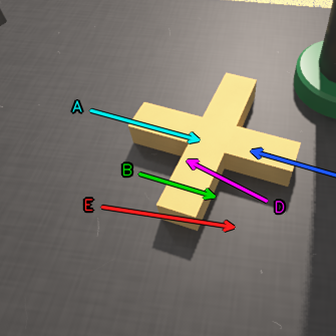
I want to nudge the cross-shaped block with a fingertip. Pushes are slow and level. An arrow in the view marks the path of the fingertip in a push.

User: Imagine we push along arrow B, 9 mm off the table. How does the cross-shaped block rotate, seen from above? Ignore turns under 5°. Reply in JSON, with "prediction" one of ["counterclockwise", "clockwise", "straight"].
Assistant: {"prediction": "counterclockwise"}

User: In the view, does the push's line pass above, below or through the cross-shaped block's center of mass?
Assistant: Below it

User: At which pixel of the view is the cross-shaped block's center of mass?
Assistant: (213, 142)

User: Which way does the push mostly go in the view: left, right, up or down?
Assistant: right

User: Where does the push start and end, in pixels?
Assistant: From (140, 174) to (213, 196)
